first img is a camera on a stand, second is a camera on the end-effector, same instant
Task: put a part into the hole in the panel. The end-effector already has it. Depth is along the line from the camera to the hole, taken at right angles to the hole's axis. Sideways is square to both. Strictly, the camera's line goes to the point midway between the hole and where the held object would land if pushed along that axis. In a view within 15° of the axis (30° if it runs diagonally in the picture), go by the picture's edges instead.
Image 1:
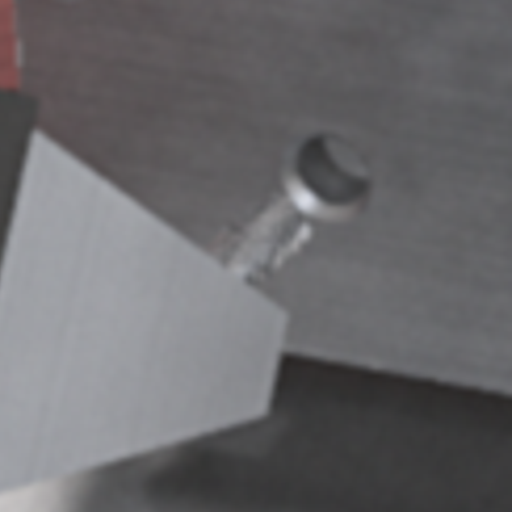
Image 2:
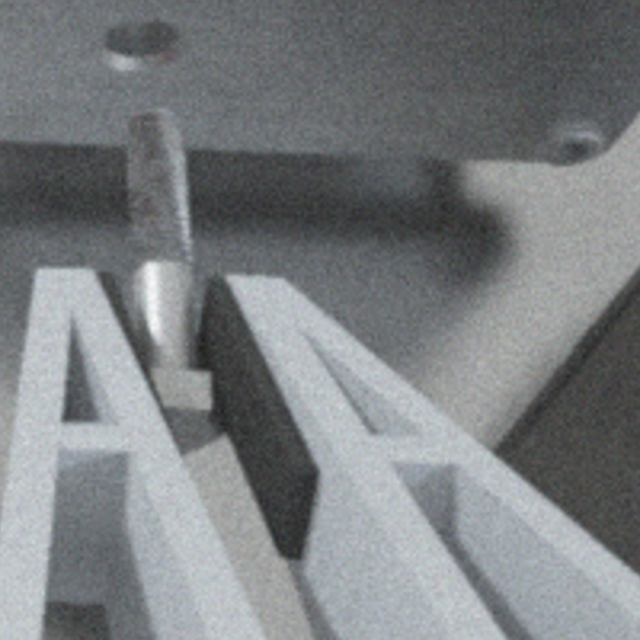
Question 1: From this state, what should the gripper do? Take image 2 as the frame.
Swing the part's tail end 2° right and 3° away from the camera, pivoting on its tip. Move the part 0.5 mm left. Then slide it straight in.
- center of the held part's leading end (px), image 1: (283, 222)
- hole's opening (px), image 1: (326, 176)
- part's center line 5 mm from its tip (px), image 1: (250, 249)
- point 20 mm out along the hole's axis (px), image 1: (207, 293)
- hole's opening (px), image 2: (140, 46)
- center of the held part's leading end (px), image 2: (154, 123)
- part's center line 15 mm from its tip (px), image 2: (162, 269)
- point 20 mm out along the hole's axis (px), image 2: (160, 239)
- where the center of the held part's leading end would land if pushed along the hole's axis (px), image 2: (145, 45)
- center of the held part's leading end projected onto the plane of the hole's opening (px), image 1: (331, 175)
